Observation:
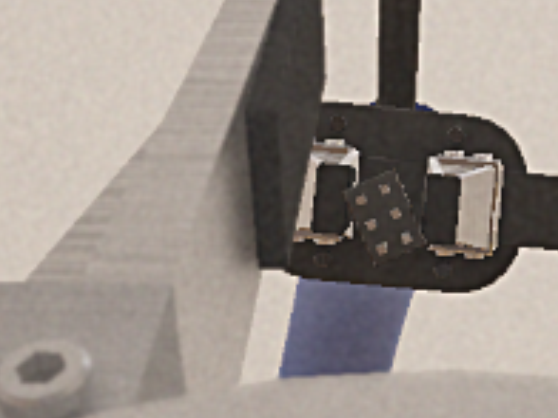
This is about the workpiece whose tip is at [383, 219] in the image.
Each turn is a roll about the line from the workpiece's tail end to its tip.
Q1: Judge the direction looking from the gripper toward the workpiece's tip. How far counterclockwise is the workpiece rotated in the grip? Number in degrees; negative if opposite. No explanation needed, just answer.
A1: -29

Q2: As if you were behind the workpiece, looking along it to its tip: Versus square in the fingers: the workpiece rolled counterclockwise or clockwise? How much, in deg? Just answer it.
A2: 29° clockwise

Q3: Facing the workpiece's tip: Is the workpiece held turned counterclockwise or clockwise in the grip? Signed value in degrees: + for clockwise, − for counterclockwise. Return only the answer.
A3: -29

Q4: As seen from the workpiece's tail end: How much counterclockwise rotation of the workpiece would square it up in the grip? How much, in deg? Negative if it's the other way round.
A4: 29
